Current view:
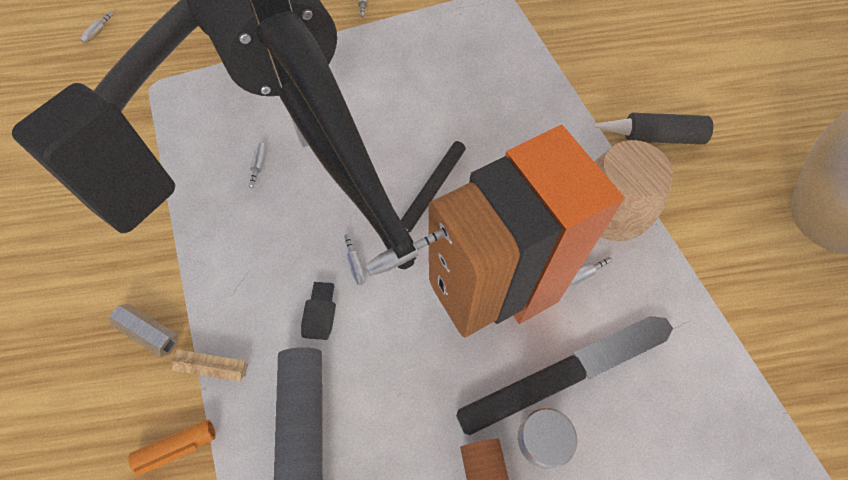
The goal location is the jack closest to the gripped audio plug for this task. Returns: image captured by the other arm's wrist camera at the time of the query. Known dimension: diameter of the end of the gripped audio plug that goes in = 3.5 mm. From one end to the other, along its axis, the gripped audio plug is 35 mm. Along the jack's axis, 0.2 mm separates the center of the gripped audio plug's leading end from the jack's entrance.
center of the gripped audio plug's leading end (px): (444, 231)
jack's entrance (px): (444, 231)
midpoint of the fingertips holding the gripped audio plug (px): (407, 258)
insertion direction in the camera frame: [0.87, -0.44, 0.22]
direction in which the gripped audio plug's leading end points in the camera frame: [0.87, -0.44, 0.22]
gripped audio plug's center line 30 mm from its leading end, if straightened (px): (378, 265)
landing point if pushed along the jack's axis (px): (444, 231)
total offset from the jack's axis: 0.0 mm
